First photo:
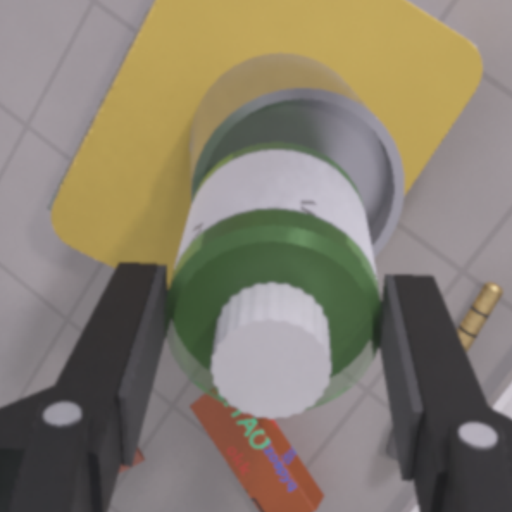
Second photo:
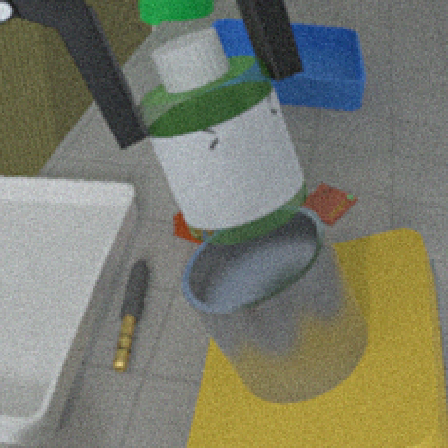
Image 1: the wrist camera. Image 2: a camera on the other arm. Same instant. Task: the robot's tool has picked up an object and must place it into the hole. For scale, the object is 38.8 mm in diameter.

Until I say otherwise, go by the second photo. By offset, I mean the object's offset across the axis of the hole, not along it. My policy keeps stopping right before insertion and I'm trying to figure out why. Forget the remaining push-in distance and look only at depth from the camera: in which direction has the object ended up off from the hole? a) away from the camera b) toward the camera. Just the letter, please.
a

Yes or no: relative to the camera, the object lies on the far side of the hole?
Yes

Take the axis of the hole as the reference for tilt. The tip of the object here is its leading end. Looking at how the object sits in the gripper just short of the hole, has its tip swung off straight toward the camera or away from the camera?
Its tip has swung 4° toward the camera.

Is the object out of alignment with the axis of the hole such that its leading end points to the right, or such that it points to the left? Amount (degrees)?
left, 6°

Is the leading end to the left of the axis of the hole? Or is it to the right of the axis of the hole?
right

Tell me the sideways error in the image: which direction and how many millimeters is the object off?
Right, 6.0 mm
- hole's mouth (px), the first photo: (298, 195)
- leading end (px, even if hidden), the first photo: (277, 222)
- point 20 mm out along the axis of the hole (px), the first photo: (310, 225)
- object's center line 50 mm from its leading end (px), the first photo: (272, 342)
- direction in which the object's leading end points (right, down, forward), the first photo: [0.05, -0.47, 0.88]
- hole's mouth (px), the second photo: (251, 254)
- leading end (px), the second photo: (250, 213)
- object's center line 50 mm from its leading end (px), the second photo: (193, 67)
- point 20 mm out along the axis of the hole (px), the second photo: (224, 207)
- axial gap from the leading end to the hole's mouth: 12.3 mm
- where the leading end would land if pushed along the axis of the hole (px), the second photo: (265, 242)
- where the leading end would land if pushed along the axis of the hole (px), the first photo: (272, 204)

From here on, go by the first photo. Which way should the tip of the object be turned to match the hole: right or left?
Left

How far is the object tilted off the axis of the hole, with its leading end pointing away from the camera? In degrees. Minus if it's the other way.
-1

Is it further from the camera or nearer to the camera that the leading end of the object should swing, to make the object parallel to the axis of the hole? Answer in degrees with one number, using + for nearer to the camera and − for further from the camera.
-1
